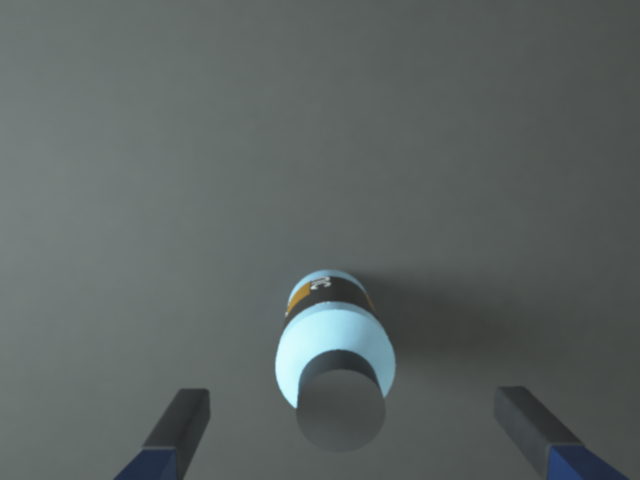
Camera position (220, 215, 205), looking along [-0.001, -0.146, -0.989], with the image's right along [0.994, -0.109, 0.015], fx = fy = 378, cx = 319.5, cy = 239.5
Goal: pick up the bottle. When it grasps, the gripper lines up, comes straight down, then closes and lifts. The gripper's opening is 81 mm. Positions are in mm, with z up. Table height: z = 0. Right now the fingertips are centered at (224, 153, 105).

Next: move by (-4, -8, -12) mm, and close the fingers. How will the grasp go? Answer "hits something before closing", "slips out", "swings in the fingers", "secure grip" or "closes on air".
secure grip

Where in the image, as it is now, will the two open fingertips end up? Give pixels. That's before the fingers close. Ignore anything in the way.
(212, 405) and (464, 403)

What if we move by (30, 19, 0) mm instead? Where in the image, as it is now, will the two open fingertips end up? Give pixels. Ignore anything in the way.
(306, 327) and (596, 326)

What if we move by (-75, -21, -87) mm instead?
(118, 361) and (274, 360)

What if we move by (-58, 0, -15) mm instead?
(46, 396) and (296, 394)

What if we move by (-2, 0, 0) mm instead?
(203, 404) and (486, 402)

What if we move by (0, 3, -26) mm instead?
(228, 352) and (458, 351)

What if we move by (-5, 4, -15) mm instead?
(204, 367) and (455, 365)

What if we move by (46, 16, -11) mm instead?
(361, 319) and (621, 318)
